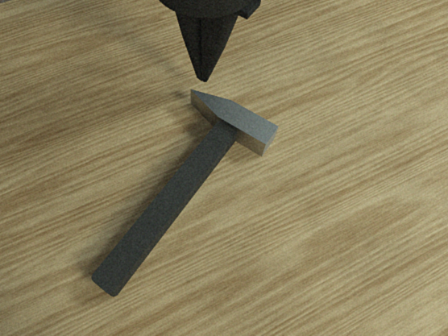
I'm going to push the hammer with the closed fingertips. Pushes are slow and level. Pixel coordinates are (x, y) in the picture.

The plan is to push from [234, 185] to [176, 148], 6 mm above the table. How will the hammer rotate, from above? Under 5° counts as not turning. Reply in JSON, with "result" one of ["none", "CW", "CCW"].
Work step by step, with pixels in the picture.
In the picture, it goes mostly left.
The center of mass is at [230, 130].
The push's line passes below the center of mass.
Pushing left, below the center of mass, turns it clockwise.
Answer: {"result": "CW"}
